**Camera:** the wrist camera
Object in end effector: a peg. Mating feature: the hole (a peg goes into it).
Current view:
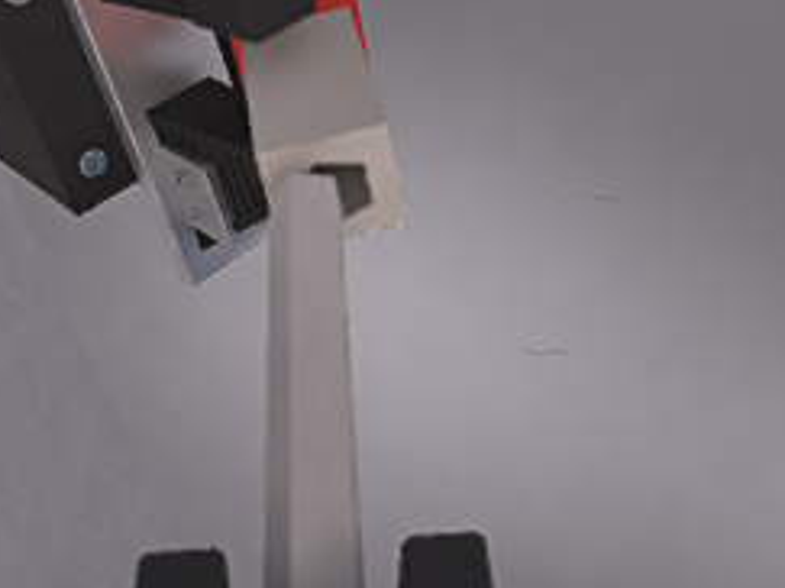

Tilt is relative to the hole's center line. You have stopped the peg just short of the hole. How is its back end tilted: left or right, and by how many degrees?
Left, 7°

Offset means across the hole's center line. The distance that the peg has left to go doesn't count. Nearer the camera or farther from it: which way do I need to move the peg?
Farther from it.

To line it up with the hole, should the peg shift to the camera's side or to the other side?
the other side

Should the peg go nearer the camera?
No

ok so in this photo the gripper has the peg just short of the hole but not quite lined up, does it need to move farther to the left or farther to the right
farther to the right

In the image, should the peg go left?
No

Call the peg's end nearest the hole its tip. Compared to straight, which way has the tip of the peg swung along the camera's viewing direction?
Toward the camera

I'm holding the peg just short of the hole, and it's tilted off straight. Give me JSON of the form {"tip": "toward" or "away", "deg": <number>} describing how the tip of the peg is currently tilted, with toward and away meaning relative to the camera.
{"tip": "toward", "deg": 7}

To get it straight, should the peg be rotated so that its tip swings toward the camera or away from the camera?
Away from the camera
